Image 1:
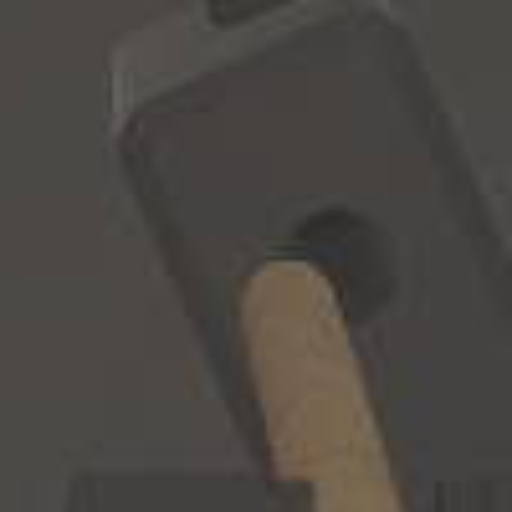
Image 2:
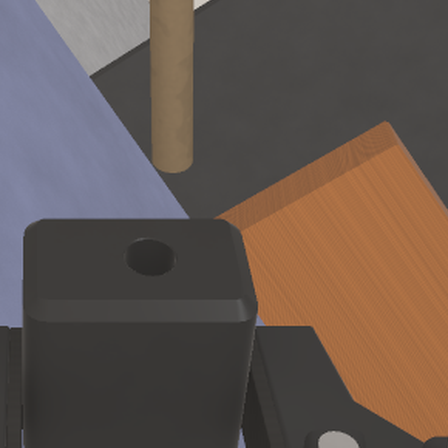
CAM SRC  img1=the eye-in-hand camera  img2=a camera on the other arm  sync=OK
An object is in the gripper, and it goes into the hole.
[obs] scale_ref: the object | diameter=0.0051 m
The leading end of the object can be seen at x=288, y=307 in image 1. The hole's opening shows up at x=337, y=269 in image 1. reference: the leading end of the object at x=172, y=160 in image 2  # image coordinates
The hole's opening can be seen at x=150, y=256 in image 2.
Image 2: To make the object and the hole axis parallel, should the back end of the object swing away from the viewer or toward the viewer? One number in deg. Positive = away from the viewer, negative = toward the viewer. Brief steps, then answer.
If it were straight, the object would be seen about 52° from end-on
It's seen about 52° from end-on
Its back end leans 52 - 52 = 0°
Answer: 0
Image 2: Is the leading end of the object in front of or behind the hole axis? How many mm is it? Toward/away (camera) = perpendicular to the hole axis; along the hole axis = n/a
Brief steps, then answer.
Image 2: leading end at x=172, y=160, hole at x=150, y=256
Image 1: leading end at x=288, y=307, hole at x=337, y=269
Let g be the gap along the axis, d the offset away from image 2's camera, and s the offset to the right in image 2
s ≈ 1.8 mm
In image 2 it looks 11.9 mm out along the axis: 0.73 g + 0.69 d - 0.01 s = 11.9
In image 1 it looks -3.1 mm across the axis (right is positive): -1.0 d + 0.07 s = -3.1
Solving: g = 13.3 mm, d = 3.2 mm
Answer: 3.2 mm behind
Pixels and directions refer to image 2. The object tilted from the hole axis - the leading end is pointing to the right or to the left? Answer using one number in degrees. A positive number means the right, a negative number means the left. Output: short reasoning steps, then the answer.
Leading end at x=172, y=160
20 mm back along its center line: x=171, y=22
If it were straight, that would be at x=183, y=23
The difference has a component of 12.1 px to the left
At about 8.68 px/mm, that's 12.1 / 8.68 = 1.4 mm
Its back end leans asin(1.4 / 20) = 4° that way, so its leading end points to the right
Answer: 4
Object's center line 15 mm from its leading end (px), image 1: x=313, y=397
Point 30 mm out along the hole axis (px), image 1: x=384, y=403
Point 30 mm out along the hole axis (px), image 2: x=164, y=62
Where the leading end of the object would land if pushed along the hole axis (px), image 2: x=165, y=240
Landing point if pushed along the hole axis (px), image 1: x=273, y=253
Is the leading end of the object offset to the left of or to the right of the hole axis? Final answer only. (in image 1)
Left
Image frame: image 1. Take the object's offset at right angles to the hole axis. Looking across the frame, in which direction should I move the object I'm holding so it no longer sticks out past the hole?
To the right.
